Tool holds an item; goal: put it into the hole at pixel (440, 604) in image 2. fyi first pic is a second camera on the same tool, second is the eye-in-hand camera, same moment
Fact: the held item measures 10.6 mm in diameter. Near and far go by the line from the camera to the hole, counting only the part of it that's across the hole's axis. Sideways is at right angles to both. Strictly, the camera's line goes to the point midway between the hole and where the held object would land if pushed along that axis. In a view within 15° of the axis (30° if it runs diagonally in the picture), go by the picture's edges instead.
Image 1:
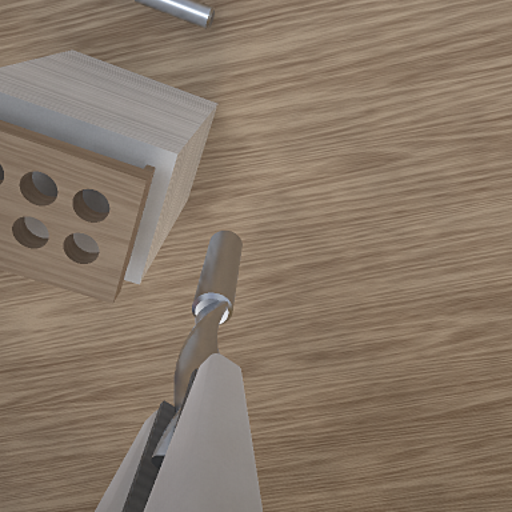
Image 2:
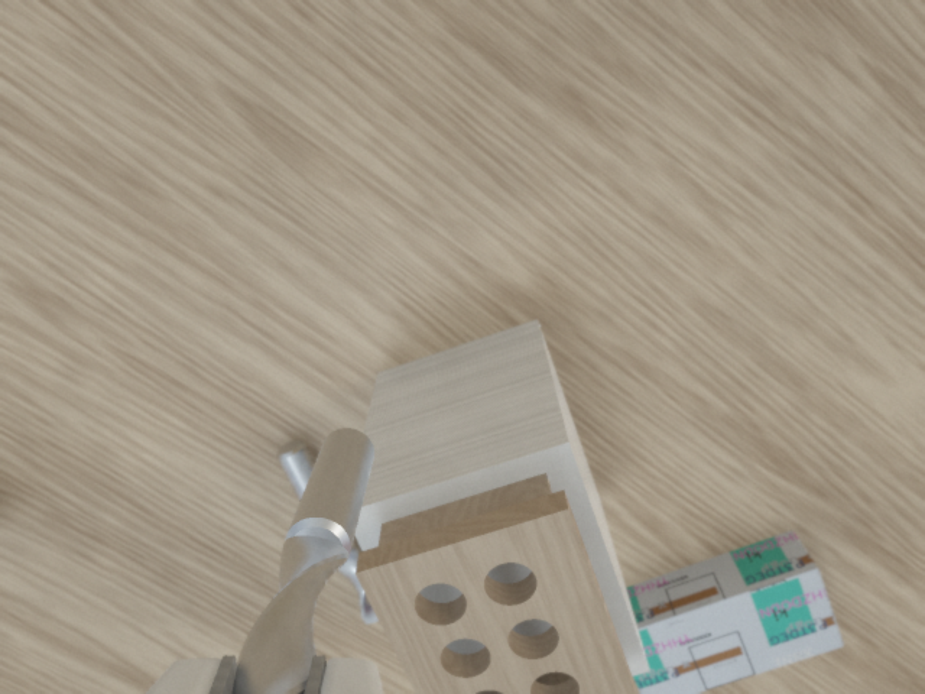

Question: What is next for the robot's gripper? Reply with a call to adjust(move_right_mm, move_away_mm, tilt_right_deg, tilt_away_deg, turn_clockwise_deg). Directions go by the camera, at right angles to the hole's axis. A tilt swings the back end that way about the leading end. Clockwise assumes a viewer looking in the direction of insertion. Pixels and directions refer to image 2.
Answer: adjust(23.4, 37.2, 1, 3, 0)
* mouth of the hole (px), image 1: (91, 206)
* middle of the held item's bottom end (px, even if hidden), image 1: (226, 243)
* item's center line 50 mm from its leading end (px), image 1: (203, 352)
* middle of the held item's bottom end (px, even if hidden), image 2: (348, 449)
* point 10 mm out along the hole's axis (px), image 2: (439, 637)
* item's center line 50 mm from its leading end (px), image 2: (297, 609)
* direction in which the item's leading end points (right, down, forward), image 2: [0.01, -0.33, 0.94]
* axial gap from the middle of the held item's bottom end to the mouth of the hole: 1 mm
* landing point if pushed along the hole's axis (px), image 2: (349, 446)
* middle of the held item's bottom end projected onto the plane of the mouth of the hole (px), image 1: (226, 241)
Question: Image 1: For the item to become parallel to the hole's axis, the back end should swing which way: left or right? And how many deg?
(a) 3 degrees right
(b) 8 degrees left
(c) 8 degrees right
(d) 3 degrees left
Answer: d
